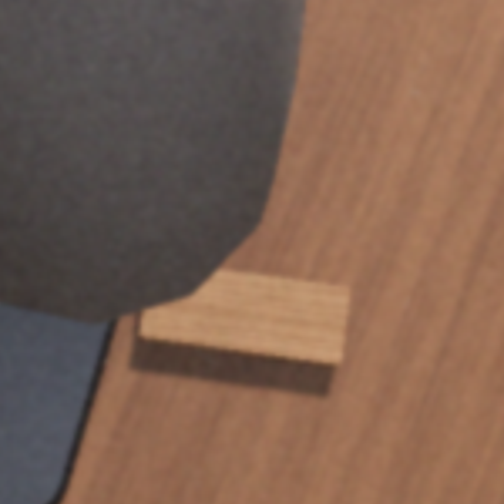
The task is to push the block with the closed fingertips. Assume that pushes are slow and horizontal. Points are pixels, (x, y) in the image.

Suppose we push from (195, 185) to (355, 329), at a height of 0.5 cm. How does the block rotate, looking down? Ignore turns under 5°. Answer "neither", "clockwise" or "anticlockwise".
clockwise
